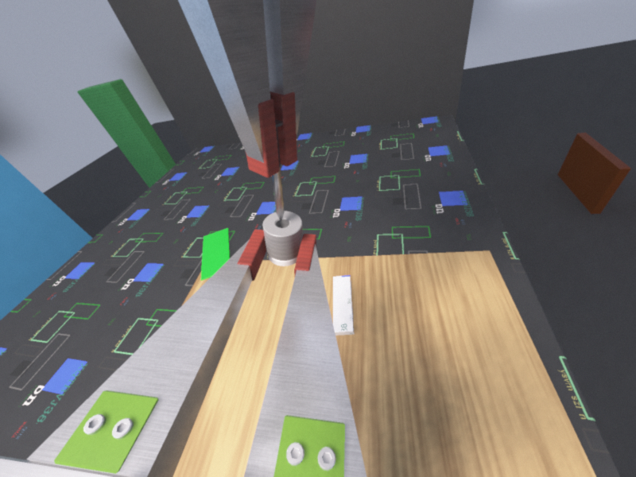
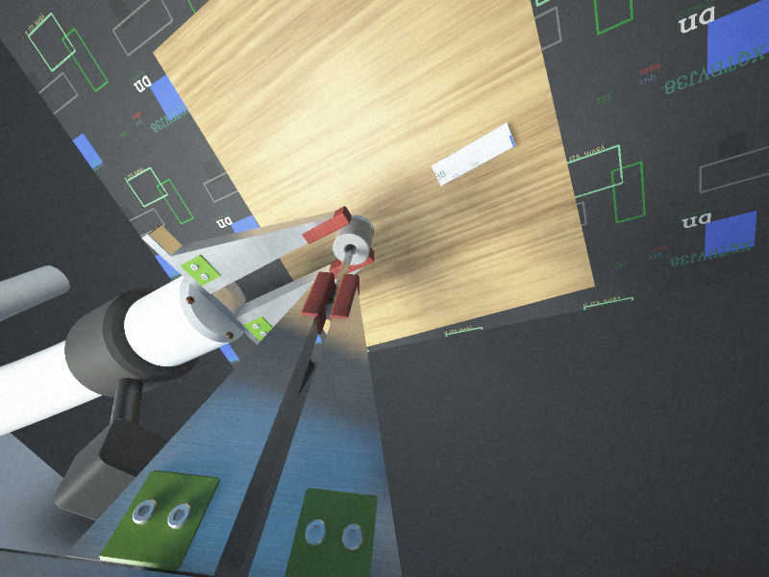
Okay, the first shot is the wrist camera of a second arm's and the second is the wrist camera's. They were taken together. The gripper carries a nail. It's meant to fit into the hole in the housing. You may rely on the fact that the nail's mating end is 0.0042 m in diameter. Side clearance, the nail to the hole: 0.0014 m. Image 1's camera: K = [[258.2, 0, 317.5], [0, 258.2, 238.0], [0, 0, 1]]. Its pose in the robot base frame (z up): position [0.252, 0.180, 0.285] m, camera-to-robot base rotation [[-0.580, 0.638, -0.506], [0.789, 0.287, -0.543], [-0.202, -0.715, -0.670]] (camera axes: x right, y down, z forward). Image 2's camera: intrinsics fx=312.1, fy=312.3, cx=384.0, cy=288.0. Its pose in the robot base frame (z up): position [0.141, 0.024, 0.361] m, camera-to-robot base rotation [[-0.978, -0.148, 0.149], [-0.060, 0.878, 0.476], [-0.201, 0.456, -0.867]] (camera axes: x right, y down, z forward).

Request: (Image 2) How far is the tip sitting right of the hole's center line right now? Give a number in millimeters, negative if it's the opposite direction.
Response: -0.3
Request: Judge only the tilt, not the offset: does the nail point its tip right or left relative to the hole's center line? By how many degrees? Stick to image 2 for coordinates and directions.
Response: 0°
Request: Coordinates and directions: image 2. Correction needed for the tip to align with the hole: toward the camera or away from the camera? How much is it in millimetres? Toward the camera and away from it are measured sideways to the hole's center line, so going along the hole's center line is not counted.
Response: 0.9 mm away
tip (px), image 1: (281, 221)
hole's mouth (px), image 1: (282, 222)
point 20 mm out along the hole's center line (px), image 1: (279, 190)
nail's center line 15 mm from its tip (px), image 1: (278, 197)
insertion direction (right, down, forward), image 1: [-0.02, 0.72, 0.70]
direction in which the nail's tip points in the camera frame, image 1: [-0.03, 0.72, 0.69]
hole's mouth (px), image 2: (351, 250)
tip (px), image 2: (350, 249)
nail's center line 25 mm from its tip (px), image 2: (342, 276)
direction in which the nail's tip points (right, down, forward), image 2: [0.09, -0.63, 0.77]
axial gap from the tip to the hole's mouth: 0.5 mm
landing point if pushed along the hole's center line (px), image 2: (350, 248)
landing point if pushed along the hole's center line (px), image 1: (281, 222)
